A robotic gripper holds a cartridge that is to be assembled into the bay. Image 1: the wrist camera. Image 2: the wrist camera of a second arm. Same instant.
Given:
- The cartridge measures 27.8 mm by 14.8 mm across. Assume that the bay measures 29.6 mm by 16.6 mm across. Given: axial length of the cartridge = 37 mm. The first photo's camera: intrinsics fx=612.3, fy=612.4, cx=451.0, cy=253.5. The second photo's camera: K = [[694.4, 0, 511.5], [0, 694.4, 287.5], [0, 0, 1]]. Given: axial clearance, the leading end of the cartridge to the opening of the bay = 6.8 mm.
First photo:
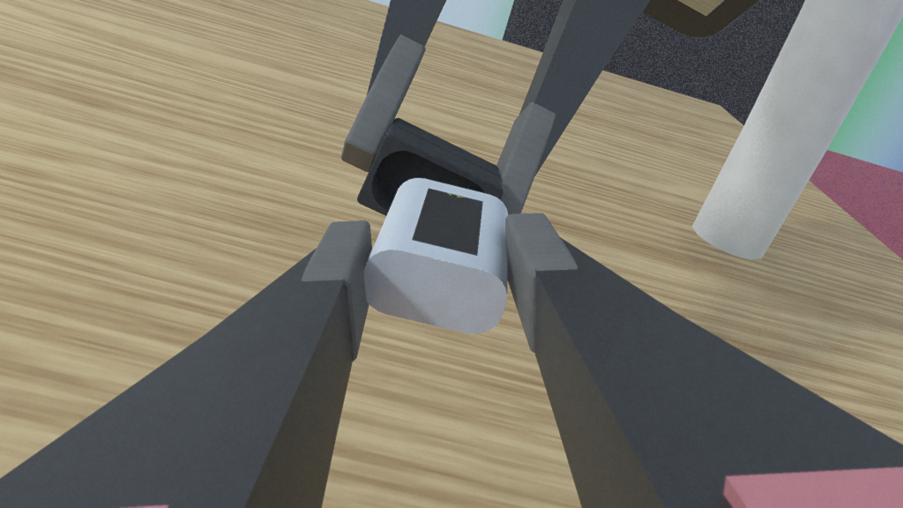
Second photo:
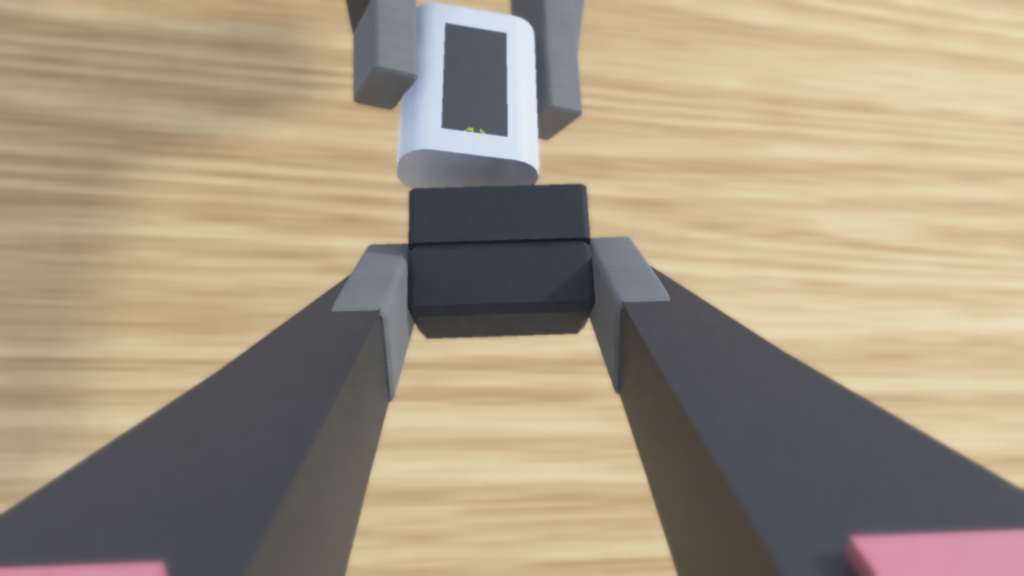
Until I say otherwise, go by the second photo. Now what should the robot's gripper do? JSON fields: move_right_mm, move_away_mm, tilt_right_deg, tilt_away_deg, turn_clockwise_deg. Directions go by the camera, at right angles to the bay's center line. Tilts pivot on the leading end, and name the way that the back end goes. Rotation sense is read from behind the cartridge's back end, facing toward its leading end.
{"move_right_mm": 5.8, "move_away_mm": 0.1, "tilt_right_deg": -1, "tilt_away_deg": -7, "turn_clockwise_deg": 13}
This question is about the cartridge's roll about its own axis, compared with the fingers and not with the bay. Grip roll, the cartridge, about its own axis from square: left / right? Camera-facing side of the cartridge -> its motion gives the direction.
left
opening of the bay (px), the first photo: (429, 196)
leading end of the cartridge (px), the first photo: (450, 214)
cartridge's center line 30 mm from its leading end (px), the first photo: (437, 276)
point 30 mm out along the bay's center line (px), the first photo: (422, 240)
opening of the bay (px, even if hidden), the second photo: (498, 207)
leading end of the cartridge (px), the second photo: (467, 176)
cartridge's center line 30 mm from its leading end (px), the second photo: (469, 58)
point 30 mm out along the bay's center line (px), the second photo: (494, 75)
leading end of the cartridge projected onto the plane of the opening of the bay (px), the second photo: (468, 207)
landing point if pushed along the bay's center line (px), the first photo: (451, 205)
